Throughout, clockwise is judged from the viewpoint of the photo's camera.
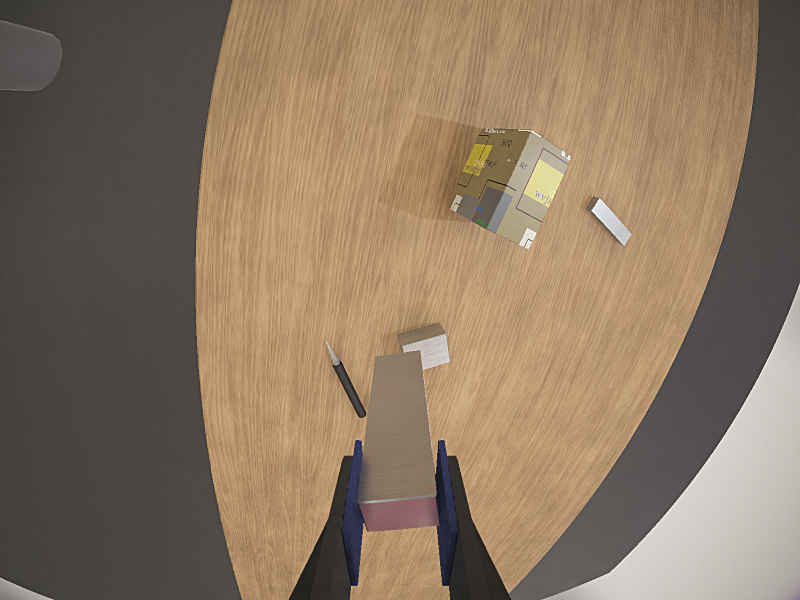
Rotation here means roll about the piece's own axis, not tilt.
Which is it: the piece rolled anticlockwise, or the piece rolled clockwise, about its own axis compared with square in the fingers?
anticlockwise
